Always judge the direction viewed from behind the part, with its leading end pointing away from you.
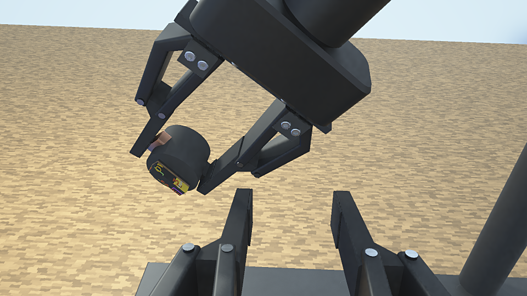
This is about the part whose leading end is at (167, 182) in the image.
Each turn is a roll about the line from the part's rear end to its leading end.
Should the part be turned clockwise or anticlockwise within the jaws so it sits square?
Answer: clockwise
